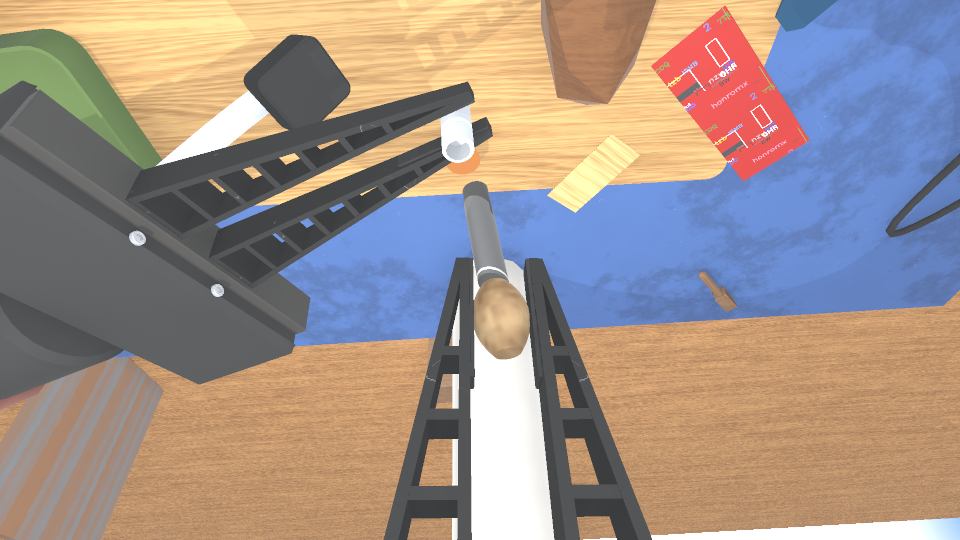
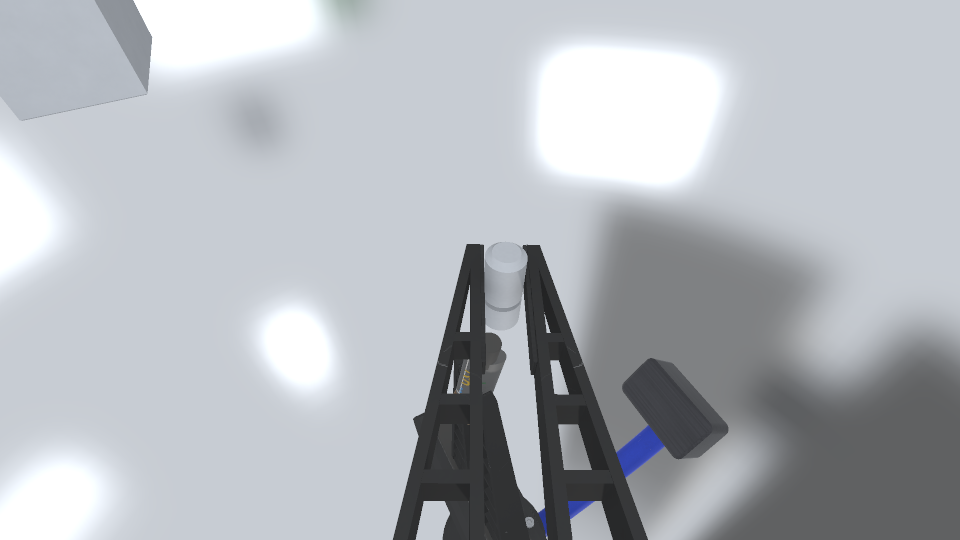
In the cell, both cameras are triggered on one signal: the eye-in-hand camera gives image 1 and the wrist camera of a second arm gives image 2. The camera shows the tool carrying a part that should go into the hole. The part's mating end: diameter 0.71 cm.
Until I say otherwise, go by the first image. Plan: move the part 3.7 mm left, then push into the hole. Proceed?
No. Swing the part's back end 4.3 degrees left and 5.9 degrees to the near side, pivoting on its tip. Then make that move, and guide it straight in.
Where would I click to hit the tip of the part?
[474, 189]
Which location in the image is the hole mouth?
[458, 150]
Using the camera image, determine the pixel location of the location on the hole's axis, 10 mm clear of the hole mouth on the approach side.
[460, 172]
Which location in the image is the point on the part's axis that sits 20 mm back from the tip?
[486, 247]
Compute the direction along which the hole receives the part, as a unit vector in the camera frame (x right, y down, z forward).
[-0.08, -0.78, 0.62]
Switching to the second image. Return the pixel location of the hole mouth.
[500, 316]
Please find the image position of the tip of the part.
[490, 342]
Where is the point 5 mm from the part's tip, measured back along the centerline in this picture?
[487, 351]
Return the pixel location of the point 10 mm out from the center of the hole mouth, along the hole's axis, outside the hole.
[497, 337]
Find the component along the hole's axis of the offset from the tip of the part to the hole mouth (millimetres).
17.3
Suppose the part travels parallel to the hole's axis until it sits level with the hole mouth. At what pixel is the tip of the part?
[493, 305]
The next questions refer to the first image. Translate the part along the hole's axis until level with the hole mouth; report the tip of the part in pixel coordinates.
[470, 150]
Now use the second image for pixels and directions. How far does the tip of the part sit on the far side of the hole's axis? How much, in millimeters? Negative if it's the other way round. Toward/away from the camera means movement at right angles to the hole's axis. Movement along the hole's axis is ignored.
3.2
